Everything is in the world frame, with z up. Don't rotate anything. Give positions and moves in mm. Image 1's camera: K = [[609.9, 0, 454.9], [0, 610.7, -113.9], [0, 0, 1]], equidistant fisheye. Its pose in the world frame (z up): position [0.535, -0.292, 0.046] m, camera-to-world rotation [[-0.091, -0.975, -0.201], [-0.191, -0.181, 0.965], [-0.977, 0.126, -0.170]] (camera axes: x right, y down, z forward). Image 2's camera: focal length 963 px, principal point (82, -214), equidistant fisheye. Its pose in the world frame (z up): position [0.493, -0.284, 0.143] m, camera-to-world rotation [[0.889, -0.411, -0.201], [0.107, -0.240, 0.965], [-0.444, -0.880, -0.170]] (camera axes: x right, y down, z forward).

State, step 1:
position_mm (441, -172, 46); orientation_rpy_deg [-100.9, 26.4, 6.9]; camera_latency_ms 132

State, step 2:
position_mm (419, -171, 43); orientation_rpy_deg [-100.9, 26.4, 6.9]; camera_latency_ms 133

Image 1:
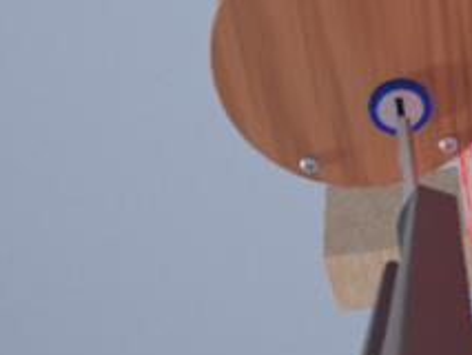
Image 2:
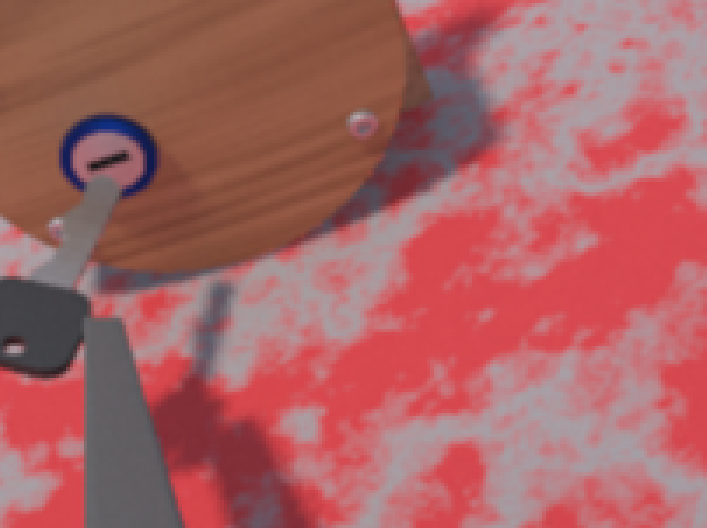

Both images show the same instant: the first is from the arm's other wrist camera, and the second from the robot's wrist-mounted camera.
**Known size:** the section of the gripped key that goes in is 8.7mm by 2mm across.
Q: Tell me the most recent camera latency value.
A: 133 ms
